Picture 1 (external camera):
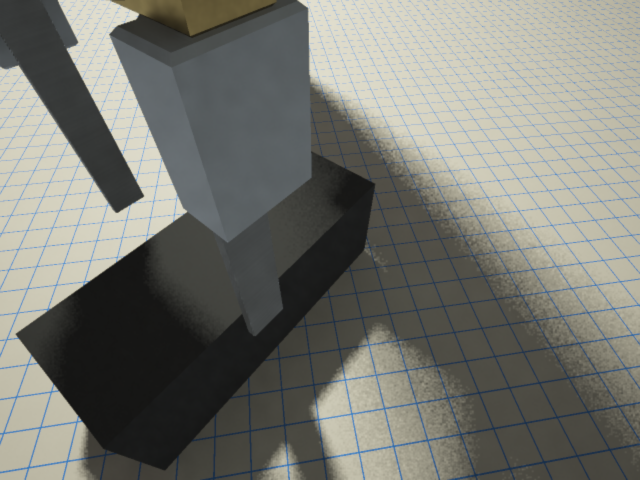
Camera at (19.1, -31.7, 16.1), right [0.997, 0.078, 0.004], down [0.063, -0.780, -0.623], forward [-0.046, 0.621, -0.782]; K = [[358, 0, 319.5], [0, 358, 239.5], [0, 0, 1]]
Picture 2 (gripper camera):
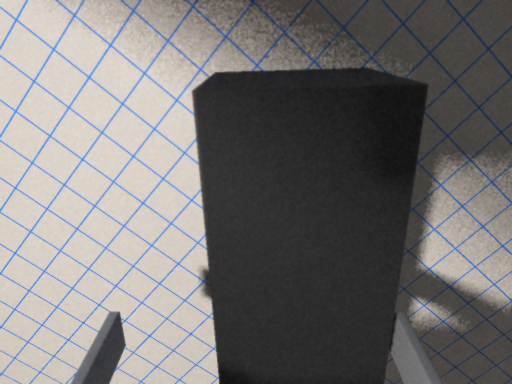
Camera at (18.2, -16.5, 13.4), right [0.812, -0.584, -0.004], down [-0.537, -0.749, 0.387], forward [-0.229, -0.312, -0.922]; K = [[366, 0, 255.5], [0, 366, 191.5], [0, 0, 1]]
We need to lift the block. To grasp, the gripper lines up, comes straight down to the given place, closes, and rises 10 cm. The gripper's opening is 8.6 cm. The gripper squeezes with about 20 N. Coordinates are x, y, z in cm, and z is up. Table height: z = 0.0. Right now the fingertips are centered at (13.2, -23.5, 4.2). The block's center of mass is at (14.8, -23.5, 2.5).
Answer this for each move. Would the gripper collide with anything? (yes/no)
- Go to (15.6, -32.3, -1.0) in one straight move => yes
